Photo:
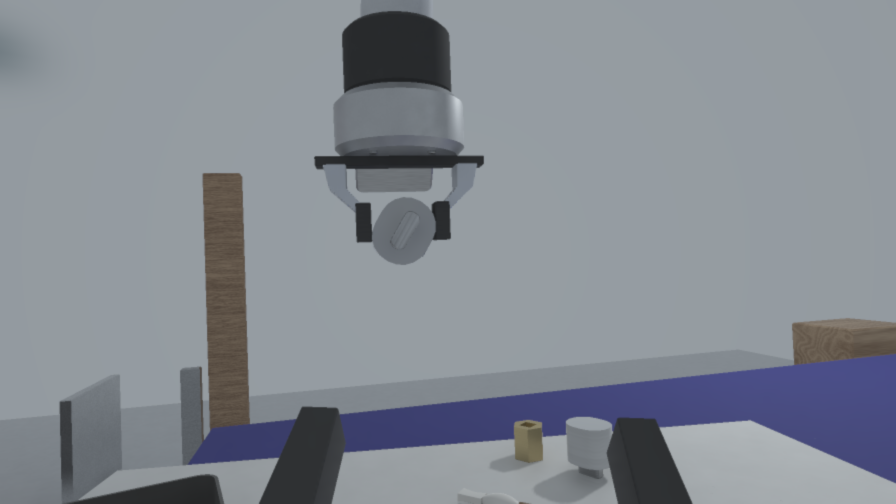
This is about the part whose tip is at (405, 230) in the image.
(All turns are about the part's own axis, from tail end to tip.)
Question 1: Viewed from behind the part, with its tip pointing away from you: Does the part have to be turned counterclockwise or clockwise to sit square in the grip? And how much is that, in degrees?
Clockwise, 31.0°
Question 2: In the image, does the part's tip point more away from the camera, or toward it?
Toward
